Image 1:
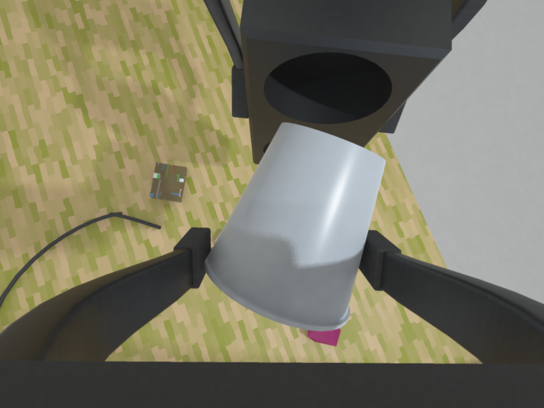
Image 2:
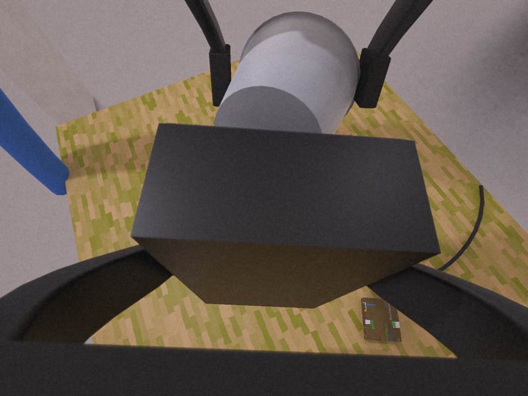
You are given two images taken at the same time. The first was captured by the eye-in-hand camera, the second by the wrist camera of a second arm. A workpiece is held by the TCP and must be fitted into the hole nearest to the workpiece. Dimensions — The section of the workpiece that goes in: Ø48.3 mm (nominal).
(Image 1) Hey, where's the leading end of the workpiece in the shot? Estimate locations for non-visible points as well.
(332, 143)

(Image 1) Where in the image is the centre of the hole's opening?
(325, 95)

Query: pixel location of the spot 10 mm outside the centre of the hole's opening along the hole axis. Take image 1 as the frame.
(323, 116)

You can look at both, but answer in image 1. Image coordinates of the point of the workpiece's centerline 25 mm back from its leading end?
(311, 195)

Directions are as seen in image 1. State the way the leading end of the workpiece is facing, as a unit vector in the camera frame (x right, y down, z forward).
[0.35, -0.92, -0.15]

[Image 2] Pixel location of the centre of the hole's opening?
(278, 180)

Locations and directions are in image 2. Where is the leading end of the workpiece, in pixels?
(266, 142)

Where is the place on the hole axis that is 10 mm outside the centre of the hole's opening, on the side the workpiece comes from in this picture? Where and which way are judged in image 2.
(278, 158)

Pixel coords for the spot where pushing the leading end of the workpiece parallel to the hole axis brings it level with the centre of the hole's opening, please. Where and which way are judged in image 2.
(264, 184)

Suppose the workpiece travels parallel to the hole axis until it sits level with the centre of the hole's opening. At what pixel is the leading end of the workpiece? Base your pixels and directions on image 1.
(334, 100)

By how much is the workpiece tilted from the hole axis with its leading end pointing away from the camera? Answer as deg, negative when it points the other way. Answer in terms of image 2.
-21

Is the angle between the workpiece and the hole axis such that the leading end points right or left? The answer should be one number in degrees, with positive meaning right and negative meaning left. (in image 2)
-13

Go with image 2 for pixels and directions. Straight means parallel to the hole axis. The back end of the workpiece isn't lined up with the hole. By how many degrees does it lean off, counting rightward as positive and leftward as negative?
+13°

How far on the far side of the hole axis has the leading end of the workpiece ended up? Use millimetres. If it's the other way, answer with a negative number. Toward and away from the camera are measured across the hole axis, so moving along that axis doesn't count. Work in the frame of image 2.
3.3
